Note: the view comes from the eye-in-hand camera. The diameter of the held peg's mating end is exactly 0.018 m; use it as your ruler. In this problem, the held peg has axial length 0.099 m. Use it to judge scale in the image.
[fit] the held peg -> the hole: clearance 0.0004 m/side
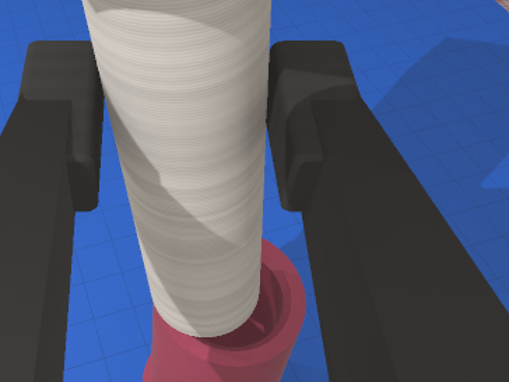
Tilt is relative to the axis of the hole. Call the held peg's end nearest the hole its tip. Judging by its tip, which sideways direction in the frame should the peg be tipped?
Left

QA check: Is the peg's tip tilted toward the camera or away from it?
The tip is tilted 3° away from the camera.

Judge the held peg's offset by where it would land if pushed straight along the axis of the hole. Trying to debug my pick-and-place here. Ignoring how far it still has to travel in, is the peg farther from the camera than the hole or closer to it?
Closer

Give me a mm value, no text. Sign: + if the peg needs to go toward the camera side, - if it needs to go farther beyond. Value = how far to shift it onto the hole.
-1.8

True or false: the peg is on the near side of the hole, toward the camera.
True

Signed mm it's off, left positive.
4.2 mm
